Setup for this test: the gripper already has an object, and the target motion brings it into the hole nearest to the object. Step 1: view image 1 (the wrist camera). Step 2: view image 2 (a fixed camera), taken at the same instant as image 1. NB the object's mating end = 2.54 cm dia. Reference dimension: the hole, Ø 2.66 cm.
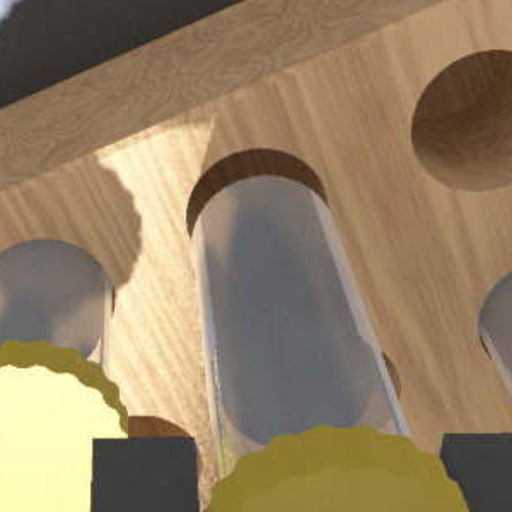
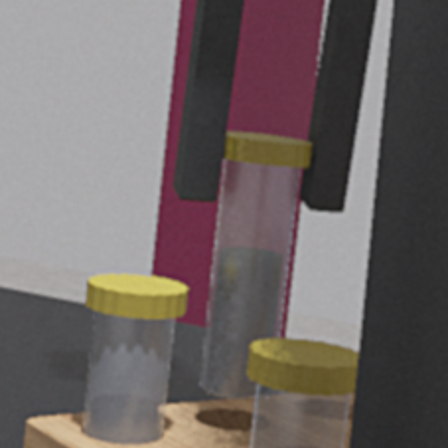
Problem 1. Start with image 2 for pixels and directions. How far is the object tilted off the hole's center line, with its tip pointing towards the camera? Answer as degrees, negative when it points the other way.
0
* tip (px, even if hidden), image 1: (262, 239)
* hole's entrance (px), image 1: (257, 215)
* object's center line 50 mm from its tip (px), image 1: (298, 395)
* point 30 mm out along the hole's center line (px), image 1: (275, 292)
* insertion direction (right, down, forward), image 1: [-0.01, -0.50, 0.87]
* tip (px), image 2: (236, 391)
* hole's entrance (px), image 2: (232, 419)
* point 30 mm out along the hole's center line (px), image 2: (242, 334)
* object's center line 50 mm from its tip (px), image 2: (252, 247)
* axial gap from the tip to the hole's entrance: 10.1 mm
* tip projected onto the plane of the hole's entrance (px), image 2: (232, 419)
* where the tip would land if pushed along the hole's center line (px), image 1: (257, 215)
